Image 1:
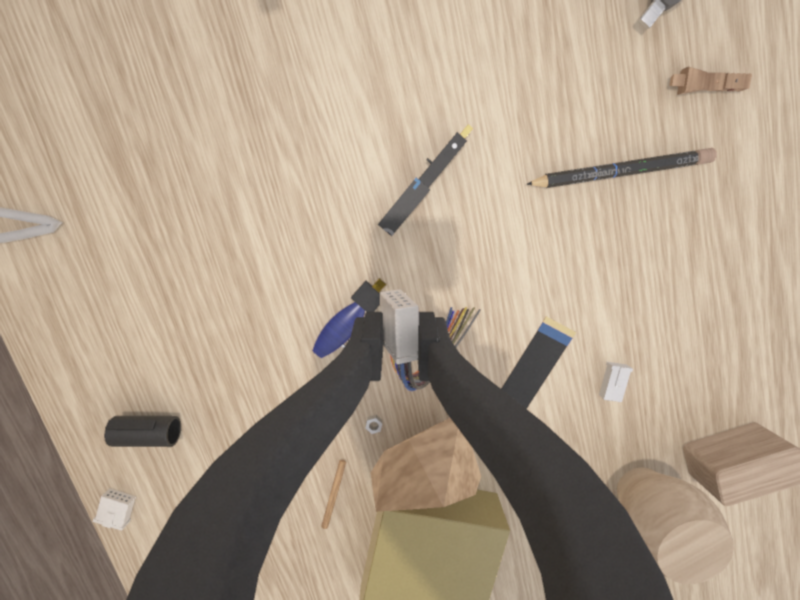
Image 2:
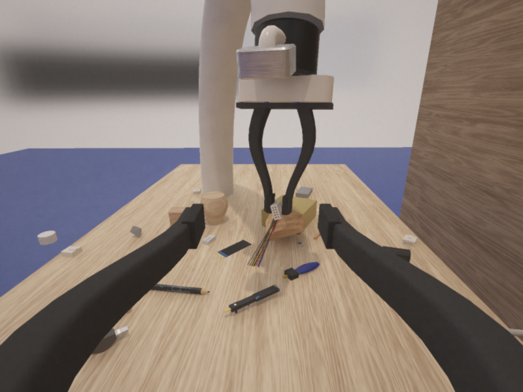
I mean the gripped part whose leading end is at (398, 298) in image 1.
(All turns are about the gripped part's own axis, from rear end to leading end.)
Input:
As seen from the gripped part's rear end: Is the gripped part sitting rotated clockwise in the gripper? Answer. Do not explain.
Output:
yes
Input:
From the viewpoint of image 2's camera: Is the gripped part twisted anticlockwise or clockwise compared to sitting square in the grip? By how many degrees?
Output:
anticlockwise, 20 degrees
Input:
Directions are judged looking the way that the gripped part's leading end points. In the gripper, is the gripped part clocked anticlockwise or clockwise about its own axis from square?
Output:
clockwise
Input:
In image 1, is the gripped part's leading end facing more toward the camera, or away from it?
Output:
toward
